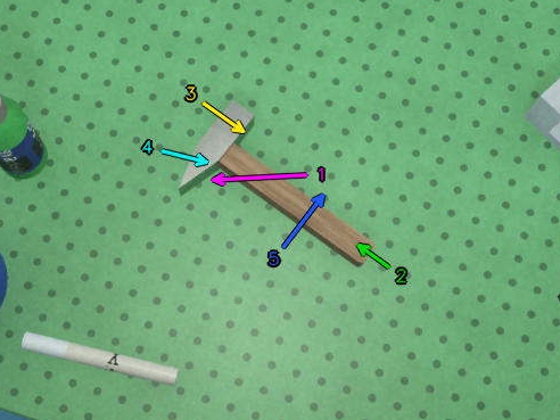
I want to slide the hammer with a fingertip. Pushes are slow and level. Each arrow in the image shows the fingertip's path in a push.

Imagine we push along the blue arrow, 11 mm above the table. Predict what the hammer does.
It slides, and turns counterclockwise by about 20° (seen from above).

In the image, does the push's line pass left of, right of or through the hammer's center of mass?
Right of it

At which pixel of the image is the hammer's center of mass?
[225, 150]
